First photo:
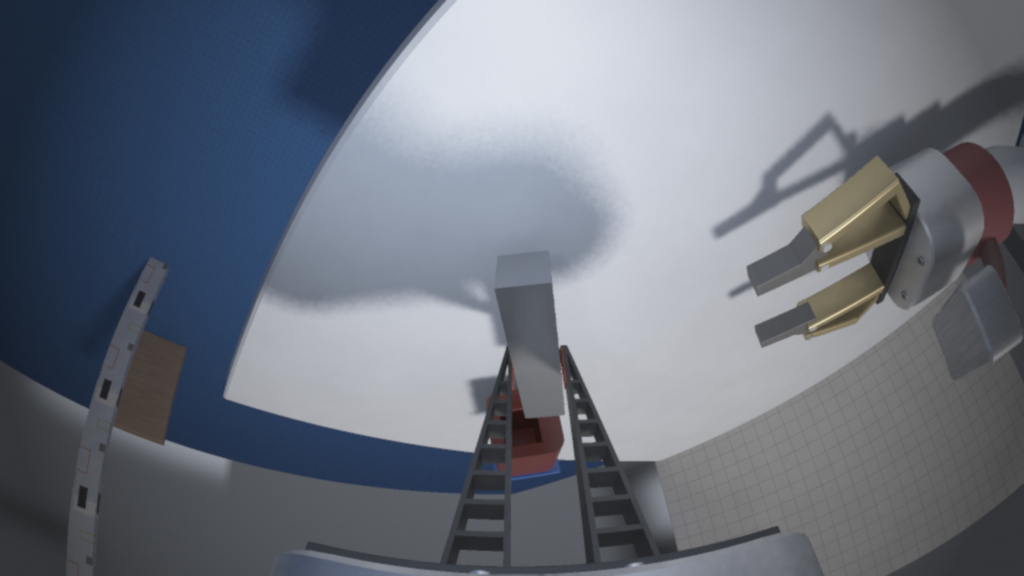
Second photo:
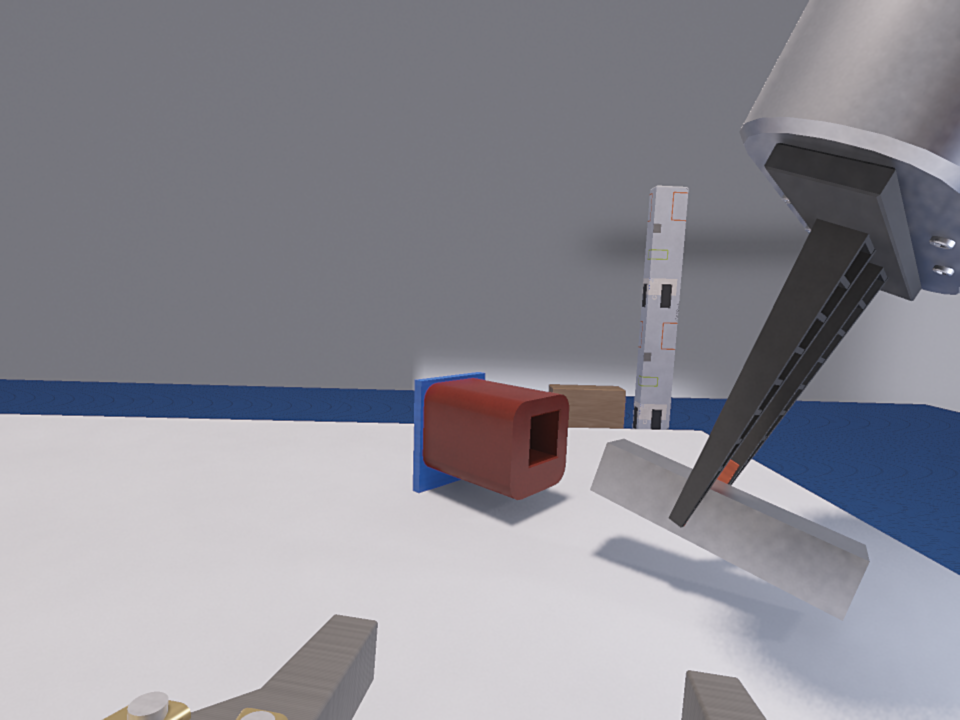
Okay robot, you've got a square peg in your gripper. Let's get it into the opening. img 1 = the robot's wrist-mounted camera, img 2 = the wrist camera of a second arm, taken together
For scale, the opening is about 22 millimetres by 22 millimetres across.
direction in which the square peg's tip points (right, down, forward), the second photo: [-0.78, -0.33, 0.54]
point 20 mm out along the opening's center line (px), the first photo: [521, 415]
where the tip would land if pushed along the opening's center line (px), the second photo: [529, 442]
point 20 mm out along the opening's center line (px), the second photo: [584, 447]

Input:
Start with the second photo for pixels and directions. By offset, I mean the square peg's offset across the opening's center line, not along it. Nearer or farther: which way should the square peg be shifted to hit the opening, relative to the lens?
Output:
Farther
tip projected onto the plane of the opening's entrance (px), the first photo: [540, 423]
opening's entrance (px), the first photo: [520, 426]

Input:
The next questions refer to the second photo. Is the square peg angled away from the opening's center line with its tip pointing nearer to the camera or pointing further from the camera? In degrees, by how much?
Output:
nearer, 11 degrees

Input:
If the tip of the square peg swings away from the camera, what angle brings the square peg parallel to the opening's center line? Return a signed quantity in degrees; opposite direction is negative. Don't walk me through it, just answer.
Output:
11
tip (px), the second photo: [607, 463]
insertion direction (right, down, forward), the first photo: [0.00, 0.63, 0.78]
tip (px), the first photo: [544, 400]
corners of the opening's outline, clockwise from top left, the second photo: [531, 417], [560, 410], [558, 456], [529, 466]
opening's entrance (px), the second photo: [545, 437]

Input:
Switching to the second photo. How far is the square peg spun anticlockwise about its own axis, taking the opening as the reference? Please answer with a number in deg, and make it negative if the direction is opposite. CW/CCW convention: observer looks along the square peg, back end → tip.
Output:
-9

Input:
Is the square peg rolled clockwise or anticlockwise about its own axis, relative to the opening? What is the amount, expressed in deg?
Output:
clockwise, 9 degrees
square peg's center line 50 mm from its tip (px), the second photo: [743, 528]
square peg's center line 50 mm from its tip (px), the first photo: [533, 331]

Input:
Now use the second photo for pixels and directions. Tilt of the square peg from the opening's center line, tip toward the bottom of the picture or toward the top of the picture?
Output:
up

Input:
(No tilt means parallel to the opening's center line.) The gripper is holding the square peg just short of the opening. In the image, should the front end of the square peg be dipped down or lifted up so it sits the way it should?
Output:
down
